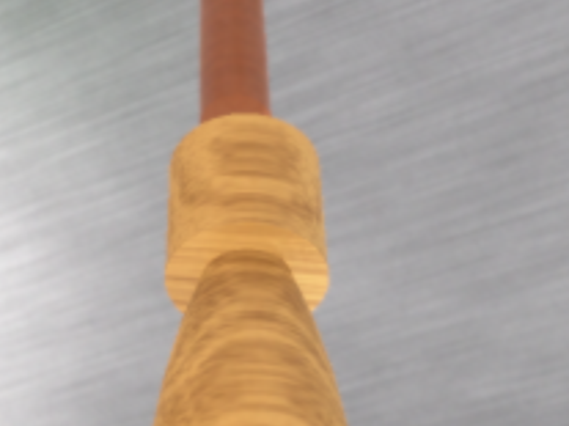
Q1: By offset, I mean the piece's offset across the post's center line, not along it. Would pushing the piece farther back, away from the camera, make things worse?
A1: No
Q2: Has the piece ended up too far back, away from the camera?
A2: No
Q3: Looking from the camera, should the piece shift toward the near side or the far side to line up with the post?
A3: Far side
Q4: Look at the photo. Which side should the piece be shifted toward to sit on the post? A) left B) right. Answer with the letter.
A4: A
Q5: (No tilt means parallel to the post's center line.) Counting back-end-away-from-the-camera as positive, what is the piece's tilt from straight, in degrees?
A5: 5 degrees
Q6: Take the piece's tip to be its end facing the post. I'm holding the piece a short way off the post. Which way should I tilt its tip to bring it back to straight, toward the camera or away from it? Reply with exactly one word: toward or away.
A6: away
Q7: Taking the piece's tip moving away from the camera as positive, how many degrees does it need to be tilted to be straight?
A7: 5°
